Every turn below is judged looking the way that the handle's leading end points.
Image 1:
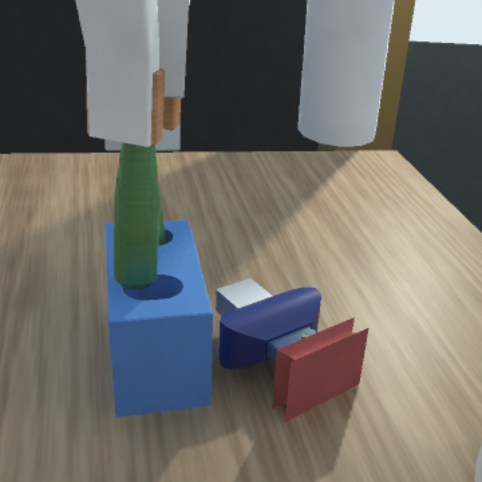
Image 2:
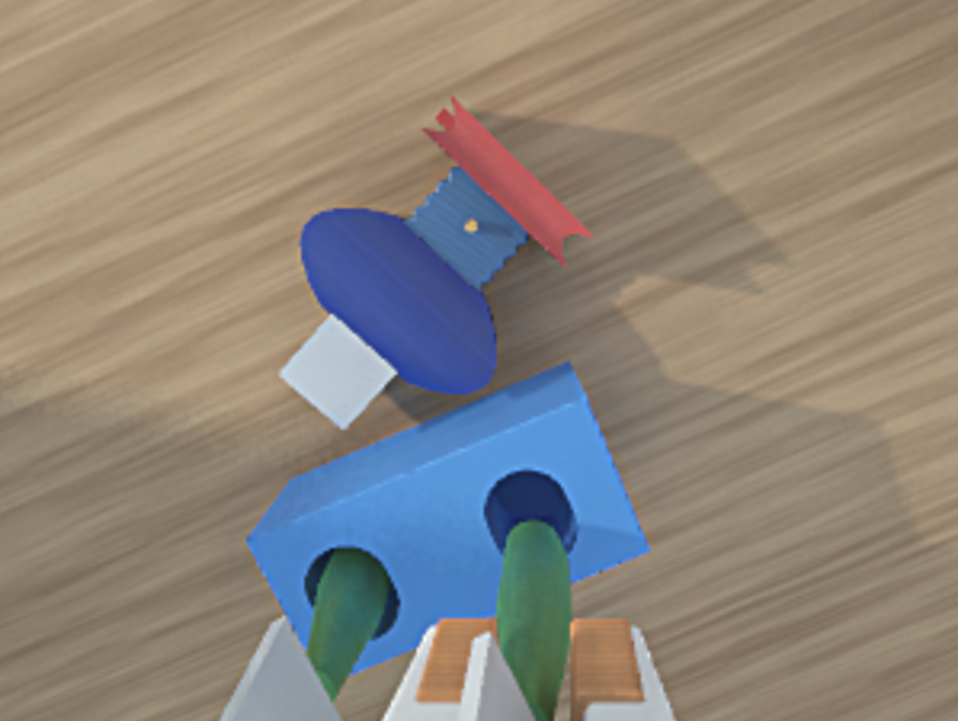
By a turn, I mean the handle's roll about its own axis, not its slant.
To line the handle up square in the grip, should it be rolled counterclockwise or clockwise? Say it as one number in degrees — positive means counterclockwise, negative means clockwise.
-25
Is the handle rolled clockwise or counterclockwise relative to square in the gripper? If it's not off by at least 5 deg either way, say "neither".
counterclockwise
